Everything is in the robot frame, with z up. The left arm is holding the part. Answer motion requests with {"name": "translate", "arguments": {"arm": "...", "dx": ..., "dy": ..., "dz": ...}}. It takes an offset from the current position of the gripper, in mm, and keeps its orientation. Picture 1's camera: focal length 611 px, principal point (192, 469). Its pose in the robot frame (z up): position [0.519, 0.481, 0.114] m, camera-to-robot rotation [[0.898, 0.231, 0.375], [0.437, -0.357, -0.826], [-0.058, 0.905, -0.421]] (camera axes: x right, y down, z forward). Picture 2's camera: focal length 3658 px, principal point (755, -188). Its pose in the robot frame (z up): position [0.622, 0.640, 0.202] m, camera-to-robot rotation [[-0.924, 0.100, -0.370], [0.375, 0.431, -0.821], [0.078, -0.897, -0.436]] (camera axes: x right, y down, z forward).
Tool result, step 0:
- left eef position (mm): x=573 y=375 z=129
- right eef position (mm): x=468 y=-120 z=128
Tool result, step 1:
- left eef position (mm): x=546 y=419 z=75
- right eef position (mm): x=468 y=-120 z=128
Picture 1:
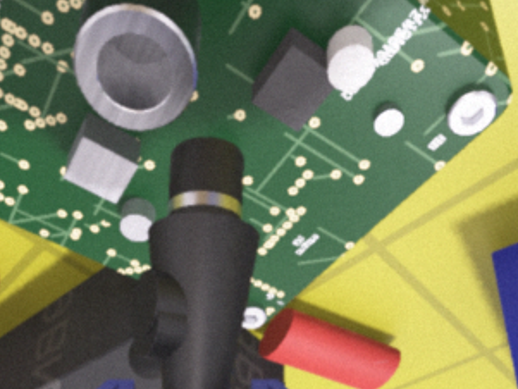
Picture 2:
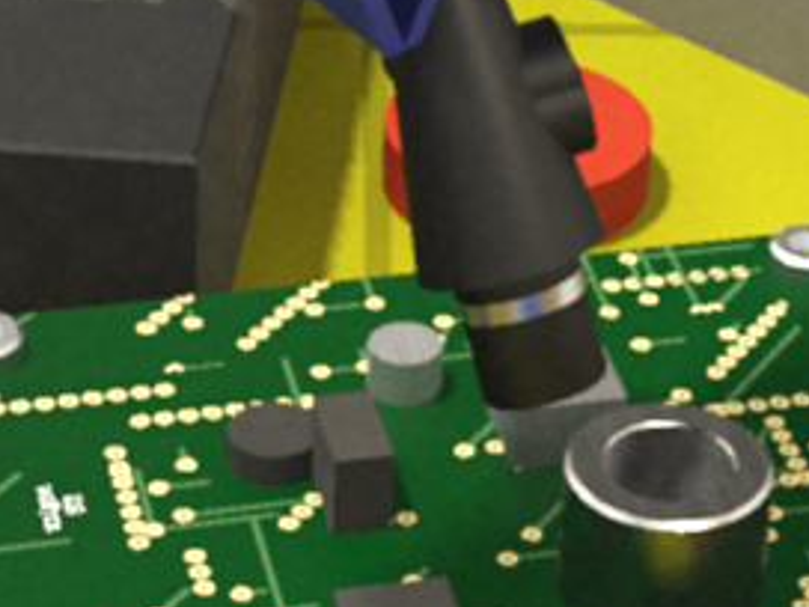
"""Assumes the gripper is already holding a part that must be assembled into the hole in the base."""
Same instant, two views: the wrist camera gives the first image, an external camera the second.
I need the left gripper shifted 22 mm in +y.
{"name": "translate", "arguments": {"arm": "left", "dx": 0, "dy": 22, "dz": 0}}
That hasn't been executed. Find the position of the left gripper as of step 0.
x=573 y=375 z=129
